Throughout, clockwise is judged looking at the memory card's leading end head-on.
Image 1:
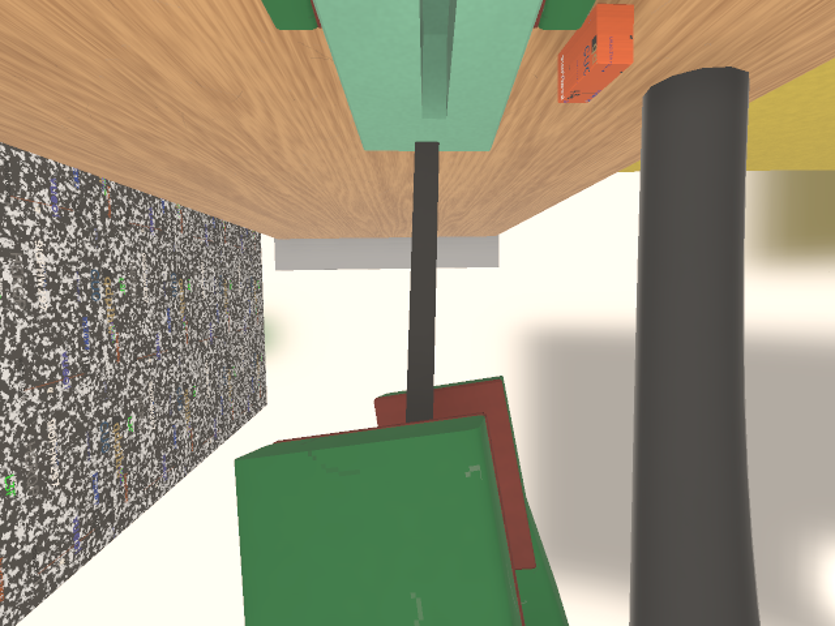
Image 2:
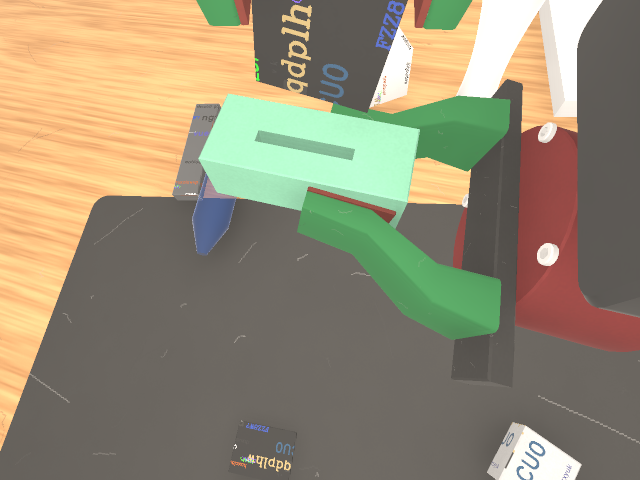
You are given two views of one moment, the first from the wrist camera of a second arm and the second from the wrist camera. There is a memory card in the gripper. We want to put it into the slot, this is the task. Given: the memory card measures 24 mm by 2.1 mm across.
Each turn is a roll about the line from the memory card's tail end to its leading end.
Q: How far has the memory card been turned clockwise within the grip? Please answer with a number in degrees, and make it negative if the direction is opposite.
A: -12

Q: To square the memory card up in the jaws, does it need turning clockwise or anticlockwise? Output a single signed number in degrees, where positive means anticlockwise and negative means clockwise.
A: -12
